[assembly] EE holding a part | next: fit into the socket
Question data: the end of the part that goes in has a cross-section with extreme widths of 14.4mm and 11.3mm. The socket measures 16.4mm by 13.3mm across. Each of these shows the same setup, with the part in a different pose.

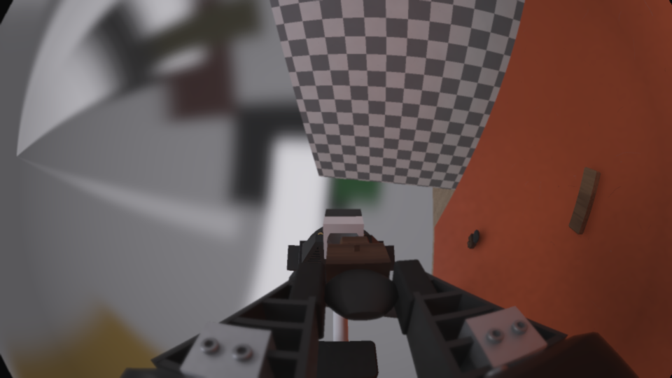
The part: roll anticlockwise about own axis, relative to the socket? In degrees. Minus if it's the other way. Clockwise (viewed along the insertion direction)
0
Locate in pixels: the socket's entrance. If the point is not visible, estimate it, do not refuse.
[343, 242]
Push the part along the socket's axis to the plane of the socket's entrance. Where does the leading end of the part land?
[354, 242]
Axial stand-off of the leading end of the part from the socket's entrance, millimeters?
1 mm

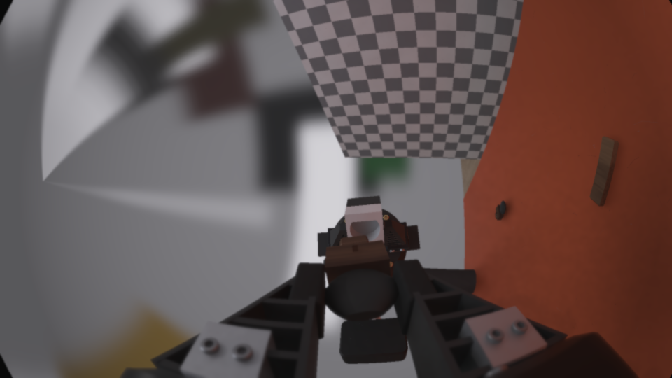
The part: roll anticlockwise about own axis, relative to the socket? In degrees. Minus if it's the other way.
0
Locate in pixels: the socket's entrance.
[365, 229]
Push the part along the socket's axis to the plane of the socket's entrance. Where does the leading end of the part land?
[355, 230]
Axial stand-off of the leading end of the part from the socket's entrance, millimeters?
13 mm

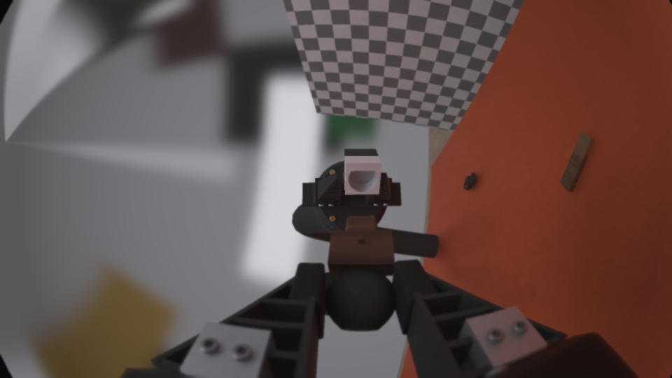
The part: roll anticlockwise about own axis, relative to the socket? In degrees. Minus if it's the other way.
3
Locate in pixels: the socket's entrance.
[362, 179]
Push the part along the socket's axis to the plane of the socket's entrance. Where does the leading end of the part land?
[356, 188]
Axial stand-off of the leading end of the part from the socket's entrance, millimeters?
31 mm

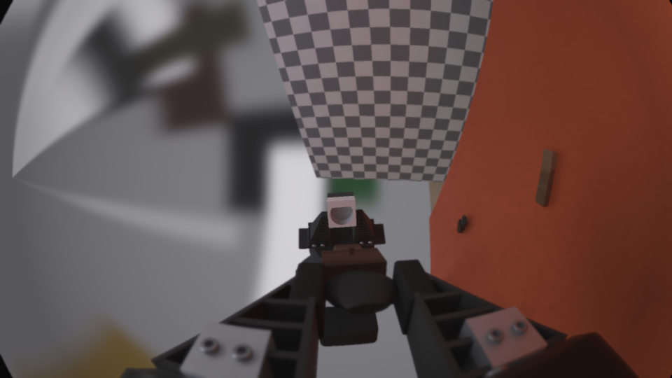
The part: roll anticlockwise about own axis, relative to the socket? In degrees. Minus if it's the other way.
-3
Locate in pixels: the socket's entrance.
[341, 214]
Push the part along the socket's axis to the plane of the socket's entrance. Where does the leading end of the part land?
[343, 215]
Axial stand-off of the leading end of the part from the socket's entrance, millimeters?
52 mm

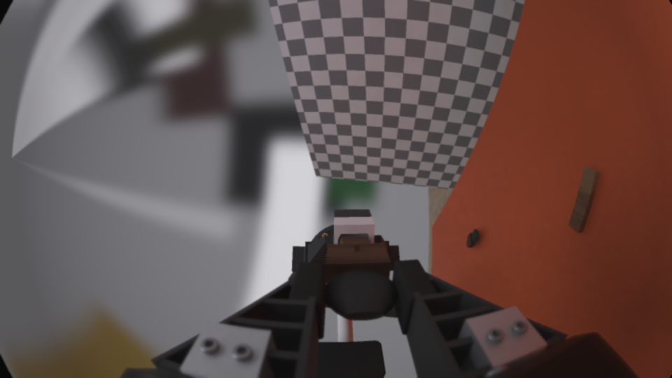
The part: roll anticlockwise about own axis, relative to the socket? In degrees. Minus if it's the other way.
0
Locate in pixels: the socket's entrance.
[354, 242]
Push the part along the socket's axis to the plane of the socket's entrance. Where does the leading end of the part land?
[354, 242]
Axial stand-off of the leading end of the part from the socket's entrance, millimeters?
1 mm

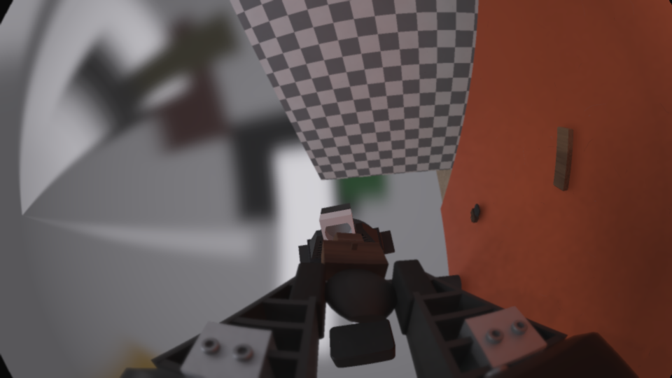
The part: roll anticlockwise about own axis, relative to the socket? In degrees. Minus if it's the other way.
-18
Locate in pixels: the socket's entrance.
[338, 232]
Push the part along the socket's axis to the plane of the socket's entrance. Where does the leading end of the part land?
[345, 219]
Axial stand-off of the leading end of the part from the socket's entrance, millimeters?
27 mm

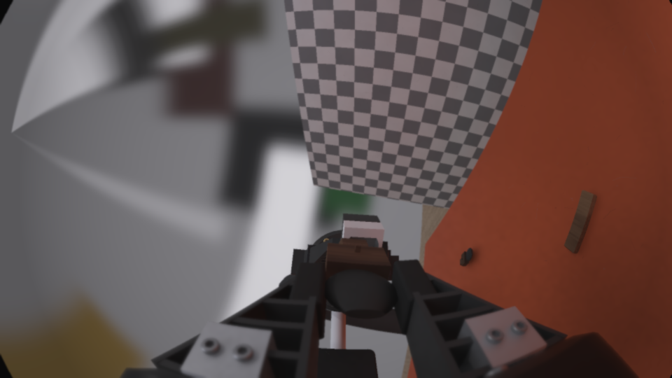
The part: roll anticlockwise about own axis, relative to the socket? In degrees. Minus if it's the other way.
-3
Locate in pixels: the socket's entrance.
[362, 246]
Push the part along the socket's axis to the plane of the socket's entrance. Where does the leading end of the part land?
[352, 245]
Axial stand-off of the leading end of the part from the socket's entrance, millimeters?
0 mm

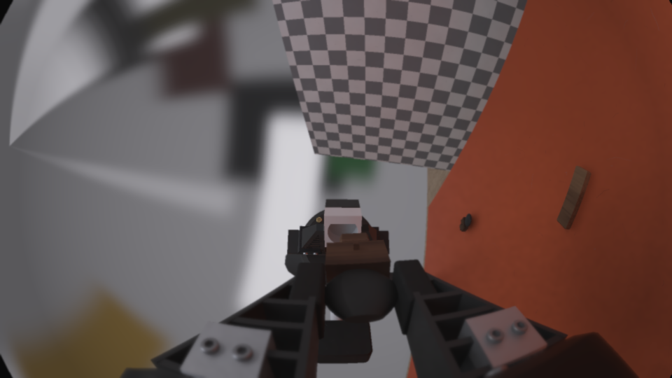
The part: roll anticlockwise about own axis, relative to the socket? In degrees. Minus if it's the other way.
3
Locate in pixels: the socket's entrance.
[342, 232]
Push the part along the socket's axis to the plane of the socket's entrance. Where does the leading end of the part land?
[352, 228]
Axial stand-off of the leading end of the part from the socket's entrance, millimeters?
12 mm
